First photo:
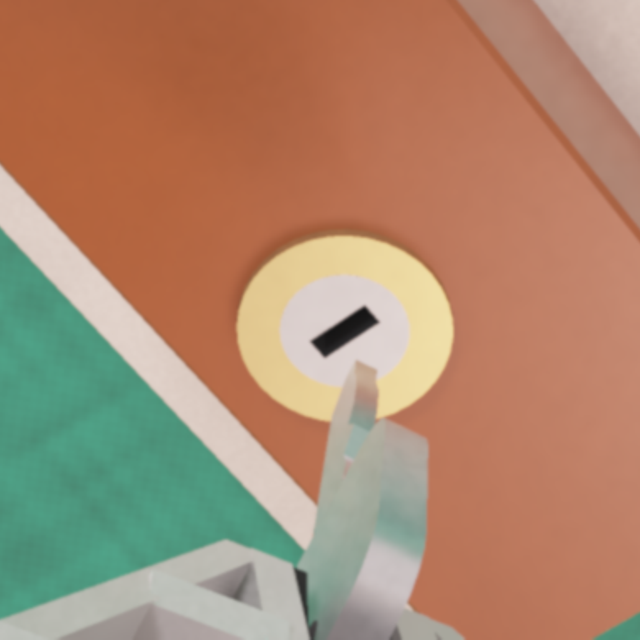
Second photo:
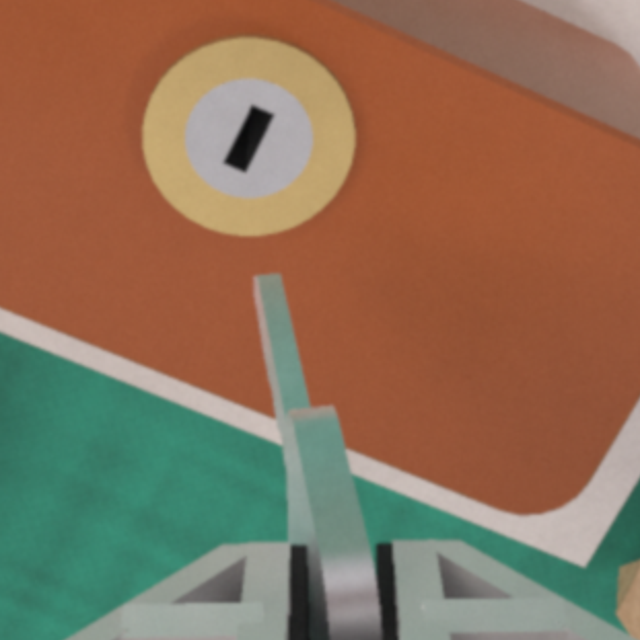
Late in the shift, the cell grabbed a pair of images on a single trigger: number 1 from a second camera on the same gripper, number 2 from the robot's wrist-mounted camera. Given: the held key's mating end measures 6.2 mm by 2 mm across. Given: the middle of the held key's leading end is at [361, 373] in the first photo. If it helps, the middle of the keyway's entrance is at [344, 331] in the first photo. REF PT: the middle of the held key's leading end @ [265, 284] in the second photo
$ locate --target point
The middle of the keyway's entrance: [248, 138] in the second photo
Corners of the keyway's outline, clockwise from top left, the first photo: [308, 340], [364, 304], [380, 322], [324, 358]
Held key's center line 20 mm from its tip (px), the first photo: [347, 488]
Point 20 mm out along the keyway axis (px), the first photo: [342, 463]
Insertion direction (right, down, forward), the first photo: [0.04, -0.36, 0.93]
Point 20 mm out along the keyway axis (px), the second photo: [243, 226]
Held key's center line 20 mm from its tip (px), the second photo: [297, 439]
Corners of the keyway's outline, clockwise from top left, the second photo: [251, 104], [275, 114], [245, 173], [222, 163]
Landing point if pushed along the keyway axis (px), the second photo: [267, 203]
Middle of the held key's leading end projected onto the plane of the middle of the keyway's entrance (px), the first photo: [361, 268]

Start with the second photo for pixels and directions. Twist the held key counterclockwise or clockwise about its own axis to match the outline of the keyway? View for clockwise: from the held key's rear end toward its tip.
Clockwise

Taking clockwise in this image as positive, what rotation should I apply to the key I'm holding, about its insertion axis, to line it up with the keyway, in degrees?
+27°

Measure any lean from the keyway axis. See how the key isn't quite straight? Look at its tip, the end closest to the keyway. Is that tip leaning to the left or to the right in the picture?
Left

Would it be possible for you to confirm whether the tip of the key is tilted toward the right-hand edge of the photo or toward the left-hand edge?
It is tilted toward the left-hand edge.

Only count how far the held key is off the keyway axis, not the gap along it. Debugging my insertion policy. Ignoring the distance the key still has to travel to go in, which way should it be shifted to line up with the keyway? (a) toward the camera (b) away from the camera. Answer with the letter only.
a

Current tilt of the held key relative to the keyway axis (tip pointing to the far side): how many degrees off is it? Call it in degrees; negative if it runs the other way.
-8

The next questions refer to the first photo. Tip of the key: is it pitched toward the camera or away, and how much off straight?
Away, 10°

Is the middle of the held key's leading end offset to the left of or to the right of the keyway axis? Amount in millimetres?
1.5 mm right

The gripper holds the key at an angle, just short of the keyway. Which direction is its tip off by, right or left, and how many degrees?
Right, 3 degrees
